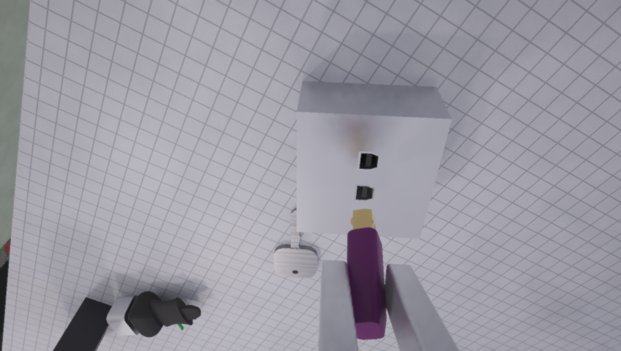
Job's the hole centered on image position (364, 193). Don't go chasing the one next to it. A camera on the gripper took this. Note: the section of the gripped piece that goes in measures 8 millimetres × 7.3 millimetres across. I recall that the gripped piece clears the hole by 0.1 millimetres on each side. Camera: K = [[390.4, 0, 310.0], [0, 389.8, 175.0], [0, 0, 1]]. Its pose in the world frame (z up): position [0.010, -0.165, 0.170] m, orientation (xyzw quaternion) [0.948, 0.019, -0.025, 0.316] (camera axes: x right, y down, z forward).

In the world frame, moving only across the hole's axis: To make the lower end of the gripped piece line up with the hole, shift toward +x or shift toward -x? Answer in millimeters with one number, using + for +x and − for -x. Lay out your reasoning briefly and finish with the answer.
Move to the right ≈ 0.8 mm, along [0.99, 0.16, 0.00]
Move further from the camera ≈ 7.0 mm, along [0.16, -0.99, 0.00]
x: 0.8 × 0.99 + 7.0 × 0.16 = 1.9 mm
Answer: 1.9
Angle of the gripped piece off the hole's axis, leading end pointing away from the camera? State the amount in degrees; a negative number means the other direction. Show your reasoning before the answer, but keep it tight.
If it were straight, the gripped piece would be seen about 43° from end-on
It's seen about 50° from end-on
Its rear end leans 50 - 43 = 7° further from the camera, so its leading end points nearer to the camera
Answer: -7
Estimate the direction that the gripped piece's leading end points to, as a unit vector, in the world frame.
[0.02, 0.14, -0.99]
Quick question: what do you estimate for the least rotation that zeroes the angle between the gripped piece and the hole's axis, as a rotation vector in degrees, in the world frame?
[-8, 1, 0]
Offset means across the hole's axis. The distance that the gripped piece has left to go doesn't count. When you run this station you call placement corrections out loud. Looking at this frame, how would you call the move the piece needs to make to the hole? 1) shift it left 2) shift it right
2
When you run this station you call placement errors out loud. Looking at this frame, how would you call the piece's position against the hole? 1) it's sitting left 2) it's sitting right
1
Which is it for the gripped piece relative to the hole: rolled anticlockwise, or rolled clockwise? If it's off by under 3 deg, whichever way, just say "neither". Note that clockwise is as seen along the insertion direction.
anticlockwise
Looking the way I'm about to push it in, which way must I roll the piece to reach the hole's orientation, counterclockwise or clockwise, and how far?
Clockwise, 20°.
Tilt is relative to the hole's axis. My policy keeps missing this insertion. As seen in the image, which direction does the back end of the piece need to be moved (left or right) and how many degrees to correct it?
Right, 2 degrees
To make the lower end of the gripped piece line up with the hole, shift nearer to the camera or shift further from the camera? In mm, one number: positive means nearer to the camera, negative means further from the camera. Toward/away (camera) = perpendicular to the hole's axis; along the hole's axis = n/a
-7.0
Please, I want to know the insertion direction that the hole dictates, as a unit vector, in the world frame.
[0.00, 0.00, -1.00]
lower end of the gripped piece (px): (364, 214)
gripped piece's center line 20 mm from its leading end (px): (365, 256)
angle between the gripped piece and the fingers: 37 deg
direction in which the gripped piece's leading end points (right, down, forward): [0.08, -0.70, 0.71]
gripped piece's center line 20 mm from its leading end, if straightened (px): (367, 252)
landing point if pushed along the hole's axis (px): (361, 181)
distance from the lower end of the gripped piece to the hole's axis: 7.1 mm
